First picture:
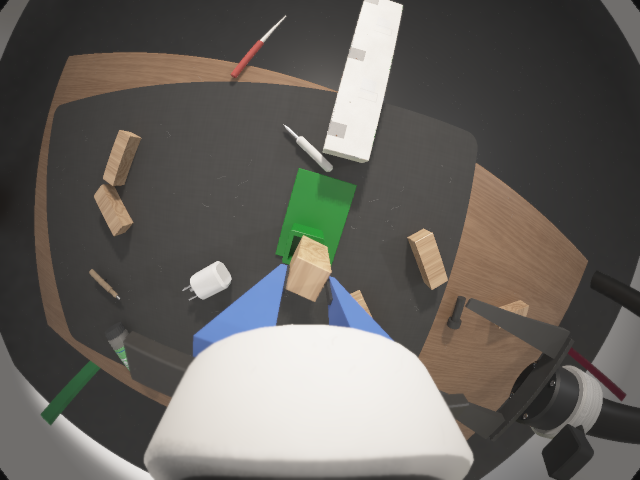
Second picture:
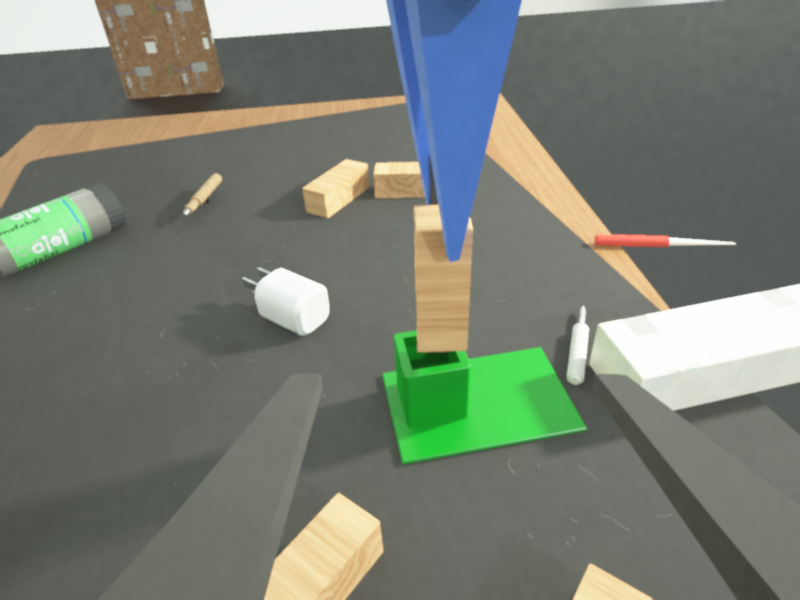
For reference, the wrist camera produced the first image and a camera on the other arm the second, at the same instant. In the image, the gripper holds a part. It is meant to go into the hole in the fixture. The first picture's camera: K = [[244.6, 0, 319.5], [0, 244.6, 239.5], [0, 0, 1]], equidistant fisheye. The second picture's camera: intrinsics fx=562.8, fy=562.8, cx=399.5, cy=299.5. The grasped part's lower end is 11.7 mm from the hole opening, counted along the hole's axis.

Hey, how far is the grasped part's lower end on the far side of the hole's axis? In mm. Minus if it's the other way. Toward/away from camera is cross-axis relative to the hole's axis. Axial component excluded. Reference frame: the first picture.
-2.8
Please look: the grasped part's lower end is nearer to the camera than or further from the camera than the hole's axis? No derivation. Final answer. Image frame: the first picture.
Nearer
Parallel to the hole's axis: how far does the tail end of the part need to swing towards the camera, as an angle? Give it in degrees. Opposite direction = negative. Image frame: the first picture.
-1
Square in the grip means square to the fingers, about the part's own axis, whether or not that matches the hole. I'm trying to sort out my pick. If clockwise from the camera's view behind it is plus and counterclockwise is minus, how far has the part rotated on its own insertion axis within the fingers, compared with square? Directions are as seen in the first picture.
10°
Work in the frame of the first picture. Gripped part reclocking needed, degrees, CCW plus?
+10°
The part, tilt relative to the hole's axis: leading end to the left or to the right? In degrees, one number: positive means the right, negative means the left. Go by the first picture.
1
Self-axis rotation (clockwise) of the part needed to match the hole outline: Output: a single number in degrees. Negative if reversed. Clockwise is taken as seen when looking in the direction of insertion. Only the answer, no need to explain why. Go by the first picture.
-10
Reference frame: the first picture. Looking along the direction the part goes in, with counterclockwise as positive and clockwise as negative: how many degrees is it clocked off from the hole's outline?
-10°
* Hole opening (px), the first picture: (303, 251)
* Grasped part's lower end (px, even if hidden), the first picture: (309, 252)
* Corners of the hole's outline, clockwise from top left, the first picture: (293, 235), (319, 242), (312, 266), (287, 259)
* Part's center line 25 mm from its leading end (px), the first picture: (308, 261)
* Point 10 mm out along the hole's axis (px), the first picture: (302, 254)
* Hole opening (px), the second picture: (430, 349)
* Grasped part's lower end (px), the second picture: (440, 336)
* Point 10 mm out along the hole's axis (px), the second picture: (430, 333)
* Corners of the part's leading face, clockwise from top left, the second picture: (417, 323), (461, 321), (465, 350), (419, 352)
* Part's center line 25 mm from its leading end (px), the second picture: (441, 292)
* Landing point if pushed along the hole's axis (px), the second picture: (440, 355)
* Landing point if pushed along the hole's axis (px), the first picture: (309, 248)
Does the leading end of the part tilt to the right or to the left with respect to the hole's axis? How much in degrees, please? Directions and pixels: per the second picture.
1° left
